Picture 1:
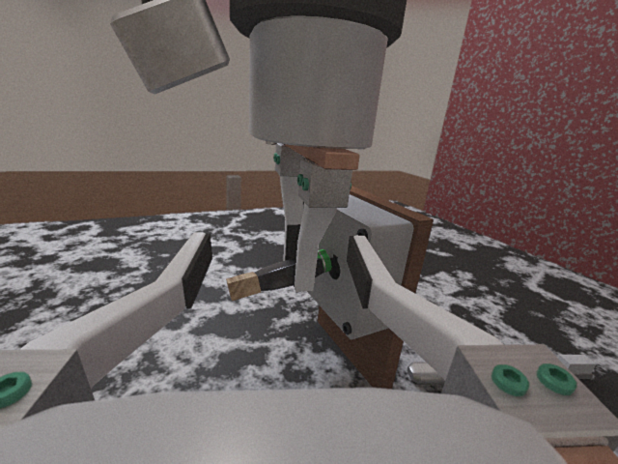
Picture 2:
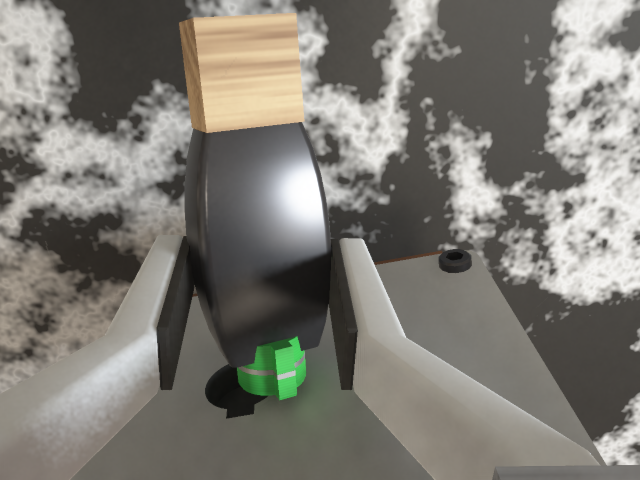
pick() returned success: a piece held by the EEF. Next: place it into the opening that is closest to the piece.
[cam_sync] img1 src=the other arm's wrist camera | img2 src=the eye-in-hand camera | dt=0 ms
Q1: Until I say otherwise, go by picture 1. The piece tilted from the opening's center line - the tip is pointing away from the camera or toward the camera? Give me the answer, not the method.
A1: toward

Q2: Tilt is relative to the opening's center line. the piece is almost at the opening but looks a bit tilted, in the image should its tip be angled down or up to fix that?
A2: its tip should be angled down.

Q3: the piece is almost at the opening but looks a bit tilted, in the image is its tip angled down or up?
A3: its tip is angled up.

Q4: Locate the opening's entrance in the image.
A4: [333, 268]

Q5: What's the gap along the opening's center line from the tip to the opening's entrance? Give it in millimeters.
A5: 1.3 mm

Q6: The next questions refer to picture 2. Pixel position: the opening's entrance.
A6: [242, 382]

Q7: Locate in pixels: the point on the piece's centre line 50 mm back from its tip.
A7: [242, 72]

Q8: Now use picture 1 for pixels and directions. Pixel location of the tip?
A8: [327, 261]

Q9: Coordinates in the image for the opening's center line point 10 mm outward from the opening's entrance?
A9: [318, 271]

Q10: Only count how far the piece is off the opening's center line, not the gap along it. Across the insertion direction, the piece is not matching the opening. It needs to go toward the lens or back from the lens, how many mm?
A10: Toward the lens, 3.7 mm.

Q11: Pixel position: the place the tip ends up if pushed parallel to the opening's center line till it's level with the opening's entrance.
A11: [329, 261]

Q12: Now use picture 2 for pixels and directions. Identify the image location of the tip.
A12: [272, 378]

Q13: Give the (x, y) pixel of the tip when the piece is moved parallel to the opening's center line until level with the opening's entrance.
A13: [274, 384]

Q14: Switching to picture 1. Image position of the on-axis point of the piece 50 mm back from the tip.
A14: [243, 285]

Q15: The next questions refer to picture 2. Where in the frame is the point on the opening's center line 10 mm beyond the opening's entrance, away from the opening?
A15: [229, 335]

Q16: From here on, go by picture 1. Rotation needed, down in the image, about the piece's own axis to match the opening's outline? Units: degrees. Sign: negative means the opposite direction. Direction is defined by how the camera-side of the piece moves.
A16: 21

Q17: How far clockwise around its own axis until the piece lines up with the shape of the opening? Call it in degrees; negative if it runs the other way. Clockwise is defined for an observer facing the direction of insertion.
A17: 21

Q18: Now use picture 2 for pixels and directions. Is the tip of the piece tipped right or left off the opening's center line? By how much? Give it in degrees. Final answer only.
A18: left, 8 degrees

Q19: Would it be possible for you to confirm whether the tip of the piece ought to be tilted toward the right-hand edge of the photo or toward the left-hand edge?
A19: It ought to be tilted toward the right-hand edge.
